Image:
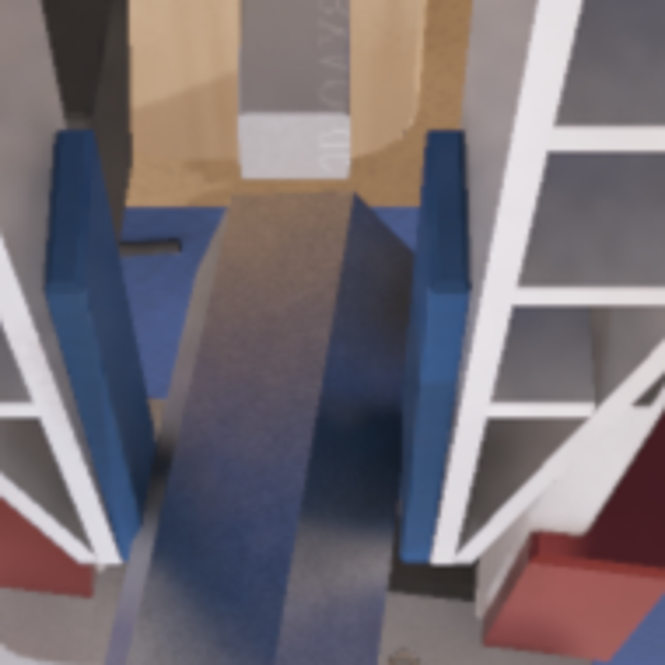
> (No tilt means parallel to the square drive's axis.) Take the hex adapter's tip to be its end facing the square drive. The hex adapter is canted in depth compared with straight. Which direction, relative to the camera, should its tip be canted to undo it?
Toward the camera
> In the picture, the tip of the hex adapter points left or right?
right
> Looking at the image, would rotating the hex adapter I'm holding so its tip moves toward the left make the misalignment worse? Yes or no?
No
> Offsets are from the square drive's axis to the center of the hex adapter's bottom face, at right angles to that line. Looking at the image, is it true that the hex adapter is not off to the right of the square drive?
No
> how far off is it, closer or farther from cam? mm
closer, 2.2 mm
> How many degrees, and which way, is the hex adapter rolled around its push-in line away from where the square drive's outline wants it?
20° clockwise.
